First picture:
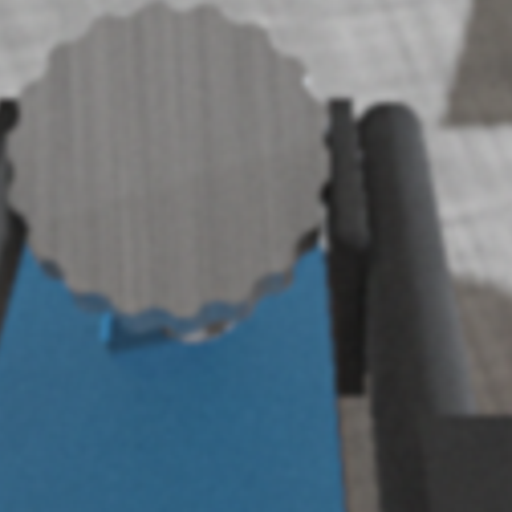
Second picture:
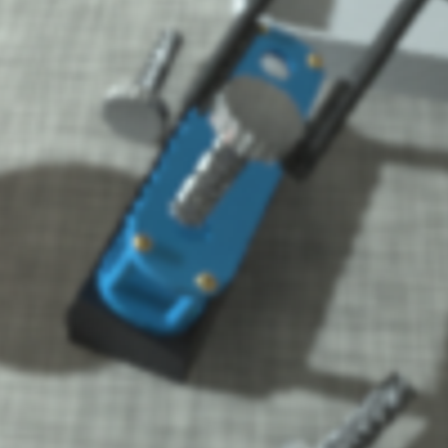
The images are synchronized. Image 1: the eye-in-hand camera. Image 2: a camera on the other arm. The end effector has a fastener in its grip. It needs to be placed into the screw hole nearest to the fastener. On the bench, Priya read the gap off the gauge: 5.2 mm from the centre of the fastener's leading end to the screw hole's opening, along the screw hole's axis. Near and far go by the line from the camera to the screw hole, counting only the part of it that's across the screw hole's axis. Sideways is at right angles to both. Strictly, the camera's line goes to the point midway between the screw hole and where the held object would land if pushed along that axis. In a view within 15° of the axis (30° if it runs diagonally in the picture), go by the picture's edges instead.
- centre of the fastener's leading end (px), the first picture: [194, 291]
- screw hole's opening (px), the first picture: [161, 327]
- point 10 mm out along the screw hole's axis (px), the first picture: [156, 282]
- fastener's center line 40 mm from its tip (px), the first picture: [172, 172]
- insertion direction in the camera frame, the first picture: [0.00, 0.49, 0.87]
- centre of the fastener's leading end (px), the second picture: [188, 213]
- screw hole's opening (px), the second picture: [193, 225]
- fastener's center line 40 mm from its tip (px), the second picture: [255, 121]
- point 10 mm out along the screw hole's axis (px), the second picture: [206, 209]
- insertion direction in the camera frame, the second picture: [-0.30, 0.54, 0.78]
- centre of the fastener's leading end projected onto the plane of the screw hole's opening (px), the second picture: [181, 222]
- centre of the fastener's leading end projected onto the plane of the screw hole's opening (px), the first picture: [196, 314]

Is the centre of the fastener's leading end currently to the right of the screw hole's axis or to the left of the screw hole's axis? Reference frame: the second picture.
left

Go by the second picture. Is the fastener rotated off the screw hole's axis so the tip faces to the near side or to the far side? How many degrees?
near side, 12°

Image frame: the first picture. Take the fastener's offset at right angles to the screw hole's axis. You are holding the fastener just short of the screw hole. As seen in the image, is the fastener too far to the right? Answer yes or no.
Yes

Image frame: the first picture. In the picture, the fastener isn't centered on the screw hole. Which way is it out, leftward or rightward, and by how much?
Rightward, 3.4 mm
